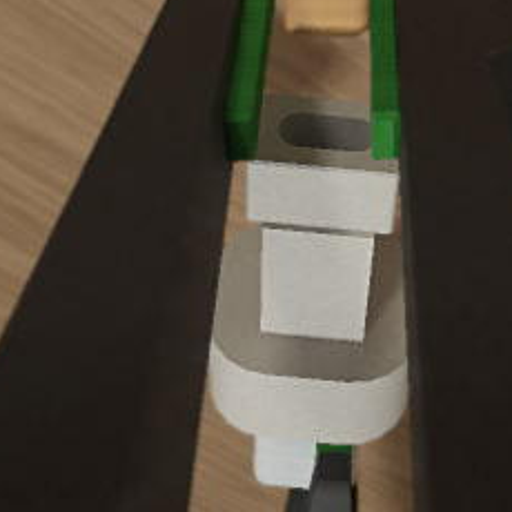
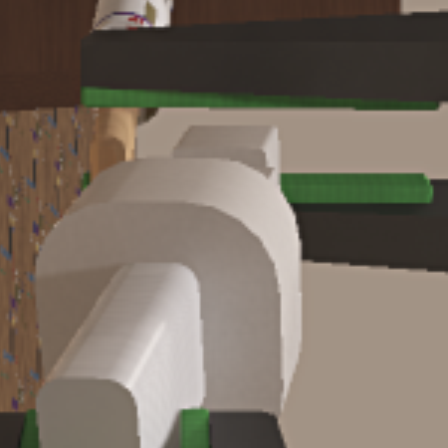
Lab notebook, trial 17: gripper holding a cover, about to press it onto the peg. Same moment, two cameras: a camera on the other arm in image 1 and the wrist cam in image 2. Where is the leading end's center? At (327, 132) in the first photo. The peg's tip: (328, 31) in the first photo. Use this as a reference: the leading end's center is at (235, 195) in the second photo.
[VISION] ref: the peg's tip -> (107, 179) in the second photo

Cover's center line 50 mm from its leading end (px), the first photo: (310, 390)
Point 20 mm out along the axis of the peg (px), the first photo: (332, 167)
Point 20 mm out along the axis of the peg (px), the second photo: (95, 251)
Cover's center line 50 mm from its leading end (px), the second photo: (143, 369)
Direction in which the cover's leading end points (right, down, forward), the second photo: [0.12, -0.44, 0.89]
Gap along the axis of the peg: 3.0 mm
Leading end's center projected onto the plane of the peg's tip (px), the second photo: (235, 185)
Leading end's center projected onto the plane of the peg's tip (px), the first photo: (327, 109)
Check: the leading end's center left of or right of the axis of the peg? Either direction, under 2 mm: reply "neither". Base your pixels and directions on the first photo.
neither
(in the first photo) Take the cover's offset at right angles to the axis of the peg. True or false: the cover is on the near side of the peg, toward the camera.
True
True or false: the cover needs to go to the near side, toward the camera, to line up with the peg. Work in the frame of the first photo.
False
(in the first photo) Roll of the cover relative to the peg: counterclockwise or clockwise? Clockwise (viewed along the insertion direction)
Counterclockwise
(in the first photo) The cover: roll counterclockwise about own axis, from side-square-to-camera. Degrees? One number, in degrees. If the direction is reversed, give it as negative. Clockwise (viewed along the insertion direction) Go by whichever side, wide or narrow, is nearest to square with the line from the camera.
3
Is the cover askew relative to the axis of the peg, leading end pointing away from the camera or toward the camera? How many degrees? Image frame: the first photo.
Toward, 10°
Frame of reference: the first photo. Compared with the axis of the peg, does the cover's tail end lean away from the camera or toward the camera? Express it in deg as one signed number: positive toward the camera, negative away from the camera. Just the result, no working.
-10
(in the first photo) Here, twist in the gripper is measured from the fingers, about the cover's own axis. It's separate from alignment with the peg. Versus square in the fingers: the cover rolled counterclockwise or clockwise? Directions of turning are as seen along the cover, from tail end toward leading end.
Counterclockwise
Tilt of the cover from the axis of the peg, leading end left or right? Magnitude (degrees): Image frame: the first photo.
Right, 4°
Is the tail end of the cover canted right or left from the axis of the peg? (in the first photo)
Left
